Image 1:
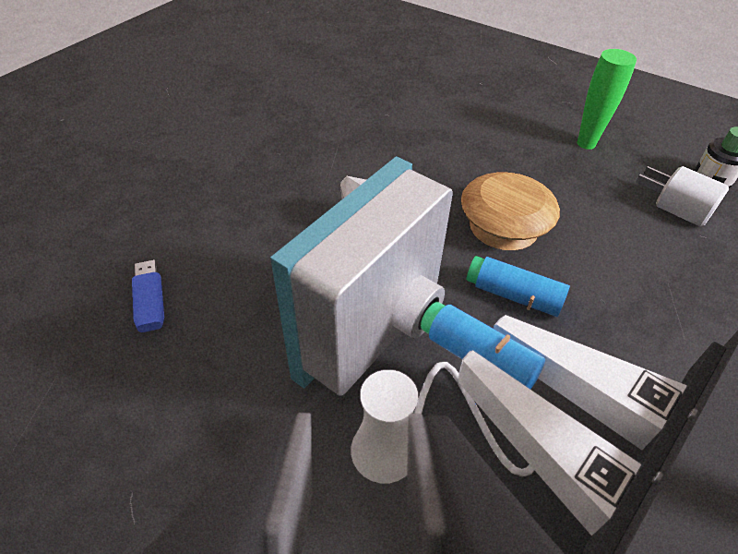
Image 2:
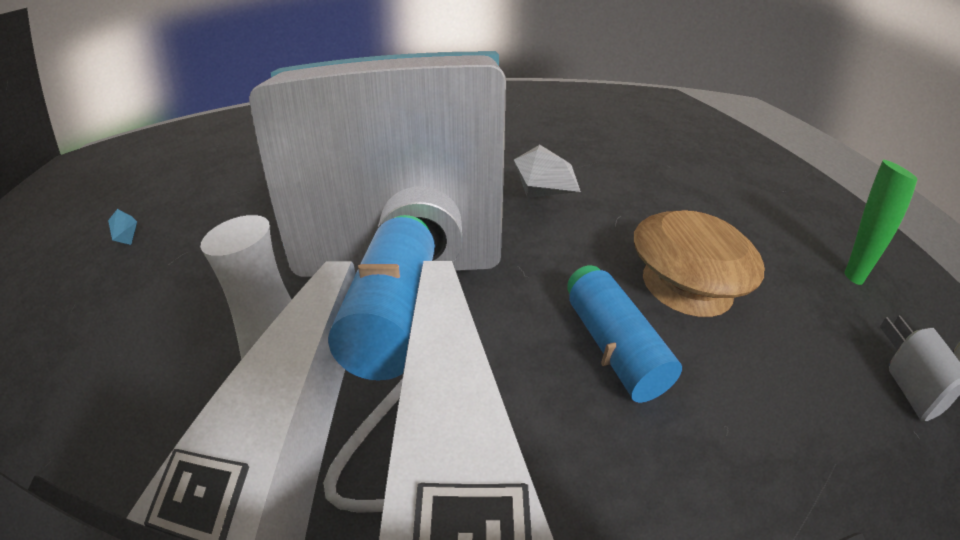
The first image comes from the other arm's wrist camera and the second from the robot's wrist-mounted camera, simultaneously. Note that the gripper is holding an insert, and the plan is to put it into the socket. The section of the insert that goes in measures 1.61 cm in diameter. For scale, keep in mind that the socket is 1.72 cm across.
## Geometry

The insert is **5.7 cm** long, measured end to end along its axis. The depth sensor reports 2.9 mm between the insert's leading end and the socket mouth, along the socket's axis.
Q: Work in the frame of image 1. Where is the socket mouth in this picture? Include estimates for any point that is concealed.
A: [428, 313]
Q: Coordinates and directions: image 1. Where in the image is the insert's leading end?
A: [430, 316]
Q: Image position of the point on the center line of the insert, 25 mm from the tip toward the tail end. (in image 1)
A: [472, 341]
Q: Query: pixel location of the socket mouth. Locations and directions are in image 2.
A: [419, 241]
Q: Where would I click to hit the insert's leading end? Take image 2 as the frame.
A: [406, 236]
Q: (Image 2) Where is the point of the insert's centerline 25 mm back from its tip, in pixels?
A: [393, 275]
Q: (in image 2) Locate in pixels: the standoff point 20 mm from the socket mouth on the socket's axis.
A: [416, 276]
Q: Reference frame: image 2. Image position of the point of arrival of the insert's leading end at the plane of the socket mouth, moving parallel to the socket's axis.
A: [407, 231]
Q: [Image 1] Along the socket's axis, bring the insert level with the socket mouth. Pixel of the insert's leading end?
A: [425, 313]
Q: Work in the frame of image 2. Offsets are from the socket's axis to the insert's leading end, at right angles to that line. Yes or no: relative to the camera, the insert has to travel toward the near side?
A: No
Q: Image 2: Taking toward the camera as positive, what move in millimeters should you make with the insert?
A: -3.3 mm
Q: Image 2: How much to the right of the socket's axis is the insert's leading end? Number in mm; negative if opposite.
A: -4.4
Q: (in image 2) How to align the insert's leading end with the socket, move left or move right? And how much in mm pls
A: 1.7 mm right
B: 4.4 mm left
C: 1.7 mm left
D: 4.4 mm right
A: D
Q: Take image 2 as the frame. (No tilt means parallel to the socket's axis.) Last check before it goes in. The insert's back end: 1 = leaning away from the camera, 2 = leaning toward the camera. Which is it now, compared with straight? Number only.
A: 2
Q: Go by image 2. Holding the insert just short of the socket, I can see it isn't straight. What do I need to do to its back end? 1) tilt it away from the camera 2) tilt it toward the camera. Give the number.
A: 1
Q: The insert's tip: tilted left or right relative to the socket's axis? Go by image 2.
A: right
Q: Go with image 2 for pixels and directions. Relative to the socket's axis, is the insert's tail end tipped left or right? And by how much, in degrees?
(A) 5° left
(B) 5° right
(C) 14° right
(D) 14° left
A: A
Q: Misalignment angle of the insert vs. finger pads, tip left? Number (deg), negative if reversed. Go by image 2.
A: 0
